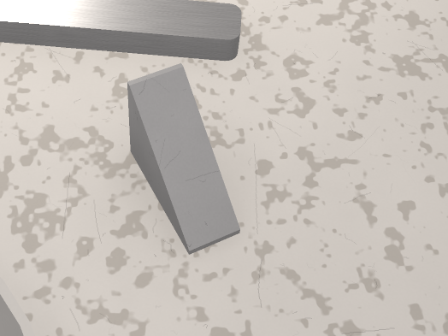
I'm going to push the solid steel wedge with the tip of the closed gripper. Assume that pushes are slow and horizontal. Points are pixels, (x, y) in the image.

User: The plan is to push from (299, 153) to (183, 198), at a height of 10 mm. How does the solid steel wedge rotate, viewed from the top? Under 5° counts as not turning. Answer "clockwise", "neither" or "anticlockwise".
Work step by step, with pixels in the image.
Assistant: In the image, it goes mostly left.
The center of mass is at (175, 154). Projected to the push's height, it's at (175, 162).
The push's line passes below the center of mass.
Pushing left, below the center of mass, turns it clockwise.
Answer: clockwise
